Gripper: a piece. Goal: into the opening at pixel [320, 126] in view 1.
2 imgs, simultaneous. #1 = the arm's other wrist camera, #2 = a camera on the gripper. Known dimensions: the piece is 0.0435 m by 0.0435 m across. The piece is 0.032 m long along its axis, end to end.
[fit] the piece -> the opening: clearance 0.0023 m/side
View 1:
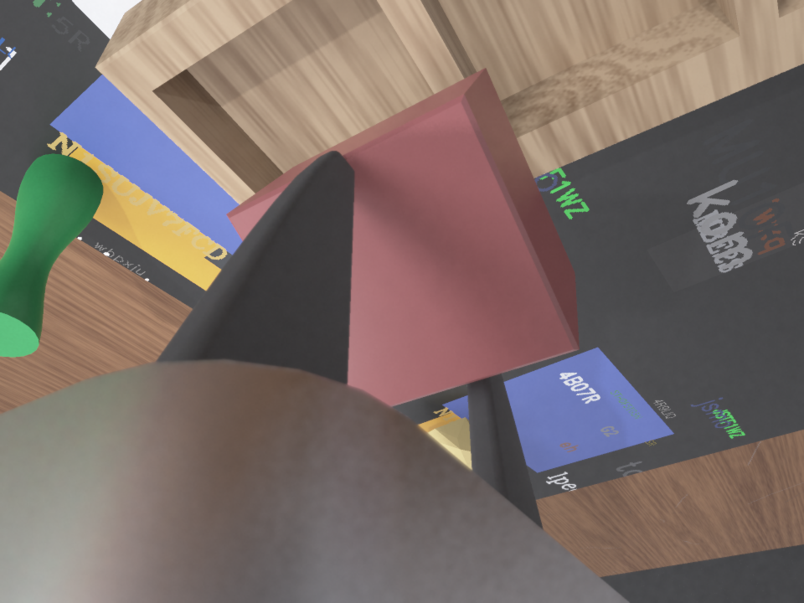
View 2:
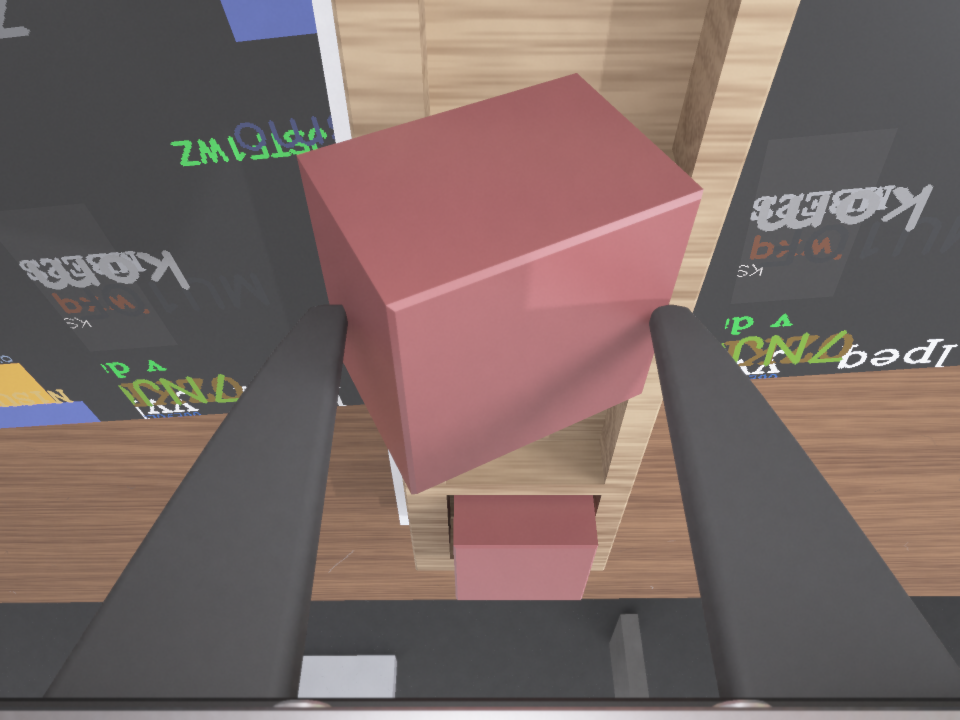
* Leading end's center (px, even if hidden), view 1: (432, 218)
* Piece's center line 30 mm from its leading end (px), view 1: (400, 278)
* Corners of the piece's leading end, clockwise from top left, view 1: (298, 167), (484, 72), (570, 269), (391, 333)
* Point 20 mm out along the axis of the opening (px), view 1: (313, 189)
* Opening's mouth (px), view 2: (570, 82)
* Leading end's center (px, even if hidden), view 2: (446, 226)
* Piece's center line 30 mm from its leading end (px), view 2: (539, 353)
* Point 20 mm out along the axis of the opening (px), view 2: (581, 157)
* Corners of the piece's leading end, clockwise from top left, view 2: (300, 155), (569, 76), (547, 275), (343, 352)
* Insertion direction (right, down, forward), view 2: [0.00, -0.79, 0.62]
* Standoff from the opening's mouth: 18 mm
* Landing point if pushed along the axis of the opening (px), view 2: (448, 158)
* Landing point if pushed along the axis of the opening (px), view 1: (429, 162)
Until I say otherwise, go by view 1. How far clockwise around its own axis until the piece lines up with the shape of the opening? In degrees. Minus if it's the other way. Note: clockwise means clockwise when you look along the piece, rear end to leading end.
0
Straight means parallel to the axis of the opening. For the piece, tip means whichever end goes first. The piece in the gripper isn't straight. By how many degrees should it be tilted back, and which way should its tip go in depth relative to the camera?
23°, tip toward the camera
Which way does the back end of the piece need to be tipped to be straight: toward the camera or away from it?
The back end needs to be tipped away from the camera.
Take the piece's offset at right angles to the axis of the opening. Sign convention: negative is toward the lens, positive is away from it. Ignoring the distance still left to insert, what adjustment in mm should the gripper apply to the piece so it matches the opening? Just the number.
-9
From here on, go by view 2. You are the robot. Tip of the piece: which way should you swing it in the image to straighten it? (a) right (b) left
a
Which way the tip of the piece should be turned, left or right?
It should be turned to the right.
